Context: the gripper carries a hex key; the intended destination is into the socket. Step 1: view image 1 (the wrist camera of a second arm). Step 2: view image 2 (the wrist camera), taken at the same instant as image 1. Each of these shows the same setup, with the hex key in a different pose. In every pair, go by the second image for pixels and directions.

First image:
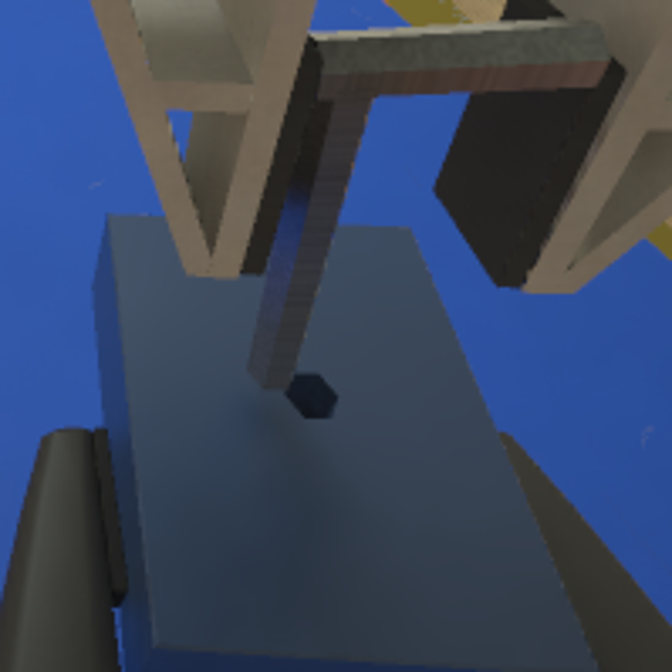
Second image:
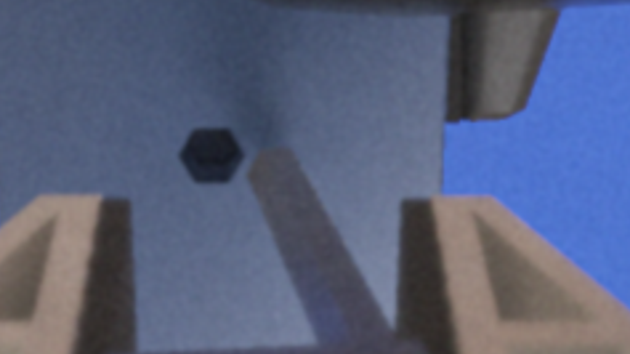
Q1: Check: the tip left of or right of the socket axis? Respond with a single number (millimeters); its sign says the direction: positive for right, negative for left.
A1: 5
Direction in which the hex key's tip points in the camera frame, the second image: [-0.13, -0.32, 0.94]

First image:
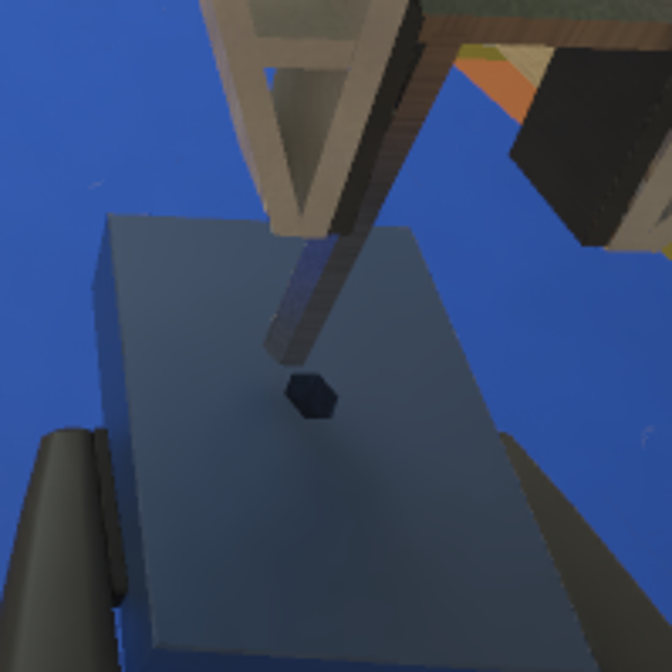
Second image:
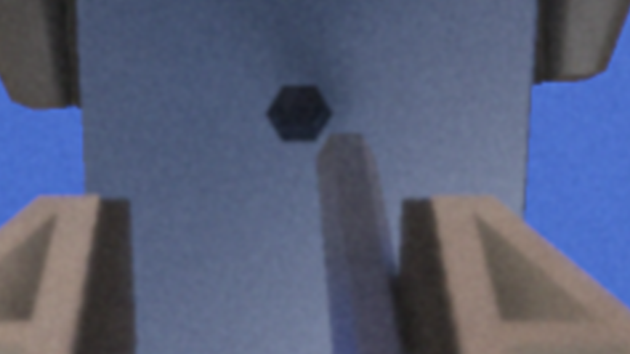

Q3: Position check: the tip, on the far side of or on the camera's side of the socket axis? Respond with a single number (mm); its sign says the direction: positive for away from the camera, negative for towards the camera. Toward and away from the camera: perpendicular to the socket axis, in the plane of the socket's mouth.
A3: 2

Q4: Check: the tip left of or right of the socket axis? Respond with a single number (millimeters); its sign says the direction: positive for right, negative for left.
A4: 3
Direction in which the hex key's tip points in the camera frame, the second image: [0.00, -0.37, 0.93]

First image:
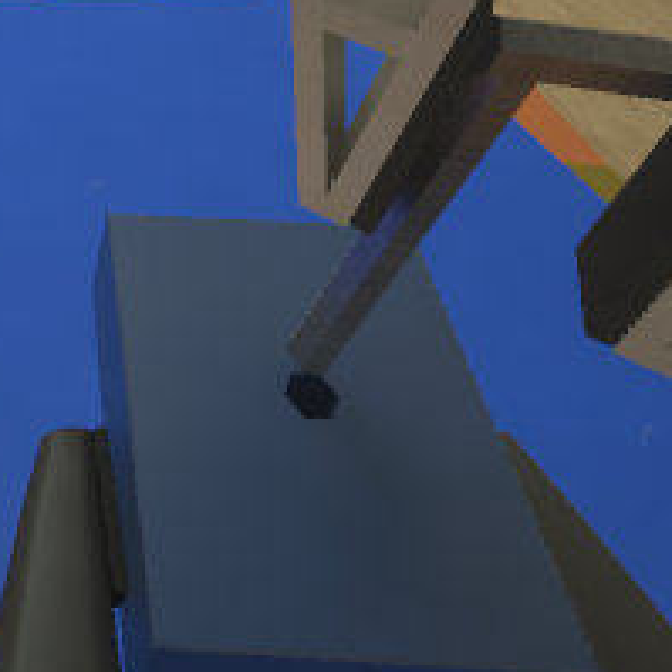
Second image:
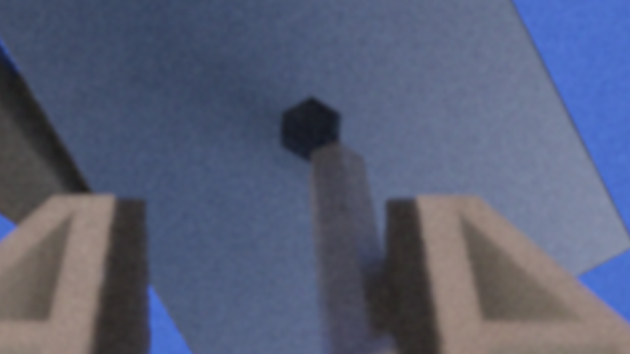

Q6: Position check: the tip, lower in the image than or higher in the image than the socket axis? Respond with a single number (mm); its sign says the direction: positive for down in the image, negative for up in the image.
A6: 2

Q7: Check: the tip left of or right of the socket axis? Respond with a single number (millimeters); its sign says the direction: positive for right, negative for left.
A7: 2
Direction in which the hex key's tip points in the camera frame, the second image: [0.00, -0.33, 0.94]
